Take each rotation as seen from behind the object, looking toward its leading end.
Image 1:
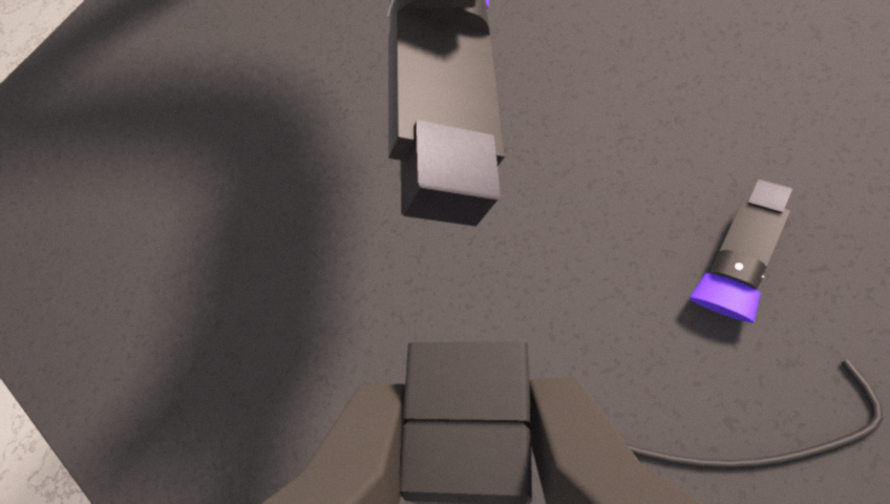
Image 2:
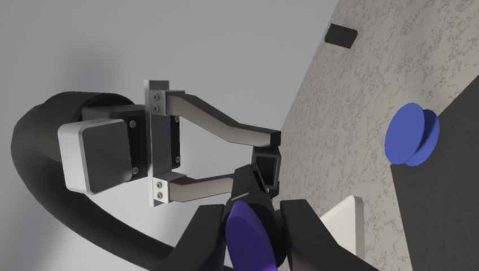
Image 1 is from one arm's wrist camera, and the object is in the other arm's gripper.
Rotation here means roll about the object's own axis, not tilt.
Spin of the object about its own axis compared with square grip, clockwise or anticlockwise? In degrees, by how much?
anticlockwise, 18°
